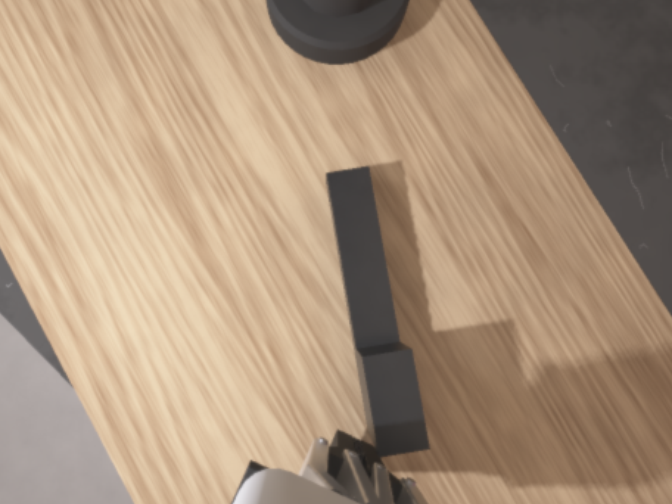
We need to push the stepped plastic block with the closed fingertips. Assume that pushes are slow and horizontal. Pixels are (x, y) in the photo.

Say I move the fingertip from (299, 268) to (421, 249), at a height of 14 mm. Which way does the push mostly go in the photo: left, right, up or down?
right

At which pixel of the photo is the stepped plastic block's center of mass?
(375, 331)

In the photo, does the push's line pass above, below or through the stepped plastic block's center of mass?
Above it

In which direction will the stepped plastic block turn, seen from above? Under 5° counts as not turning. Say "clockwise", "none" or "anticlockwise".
clockwise
